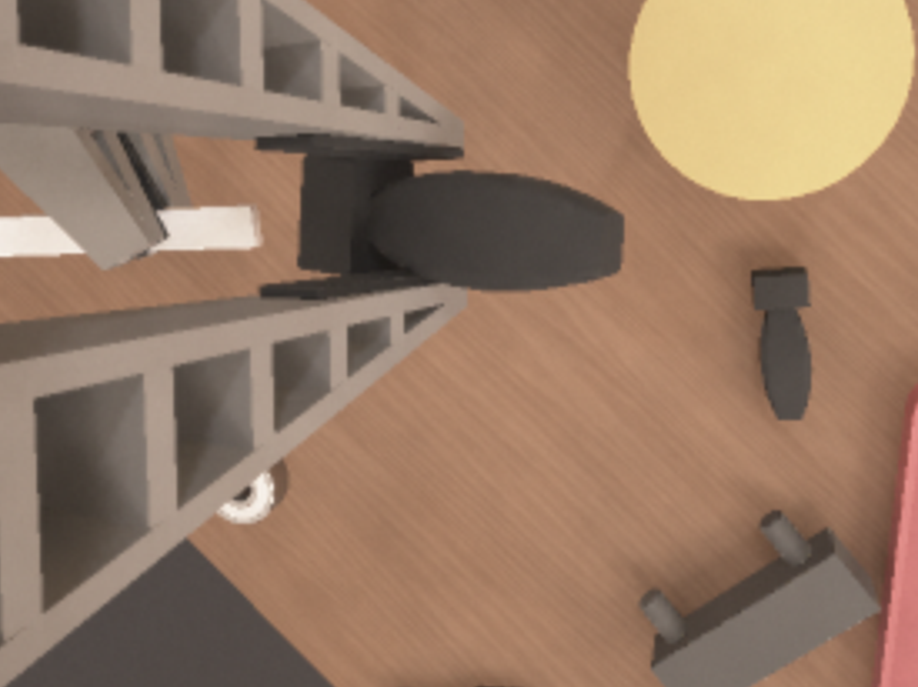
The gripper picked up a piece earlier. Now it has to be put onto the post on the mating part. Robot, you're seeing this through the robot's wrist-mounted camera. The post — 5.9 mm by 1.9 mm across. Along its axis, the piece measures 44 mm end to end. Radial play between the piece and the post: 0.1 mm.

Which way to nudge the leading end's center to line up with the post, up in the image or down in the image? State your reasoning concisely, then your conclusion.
Leading end at x=329, y=211, post at x=256, y=226
Gap along the axis ≈ 12.1 mm
Pushed straight on, it lands at x=251, y=215
Its miss has a component of 11.1 px up in the image
Scale that way ≈ 6.95 px/mm
Offset = 11.1 / 6.95 = 1.6 mm
Final answer: down

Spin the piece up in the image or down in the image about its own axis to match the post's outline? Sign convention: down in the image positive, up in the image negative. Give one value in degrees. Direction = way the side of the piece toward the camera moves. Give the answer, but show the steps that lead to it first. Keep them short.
Across its leading end, its midline runs from x=327, y=267 to x=332, y=156
Matched to the post, that would run from x=333, y=265 to x=326, y=156
So it's rolled about 9° up in the image
Final answer: 9

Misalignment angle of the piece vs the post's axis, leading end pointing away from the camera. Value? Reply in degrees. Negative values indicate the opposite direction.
20

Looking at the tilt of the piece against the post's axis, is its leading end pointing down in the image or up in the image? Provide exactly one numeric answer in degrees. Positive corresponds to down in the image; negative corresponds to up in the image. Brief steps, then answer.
Leading end at x=329, y=211
30 mm back along its center line: x=507, y=232
If it were straight, that would be at x=539, y=202
The difference has a component of 27.5 px down in the image
At about 7.85 px/mm, that's 27.5 / 7.85 = 3.5 mm
Its rear end leans asin(3.5 / 30) = 7° that way, so its leading end points up in the image
Final answer: -7
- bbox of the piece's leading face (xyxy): [295, 153, 361, 269]
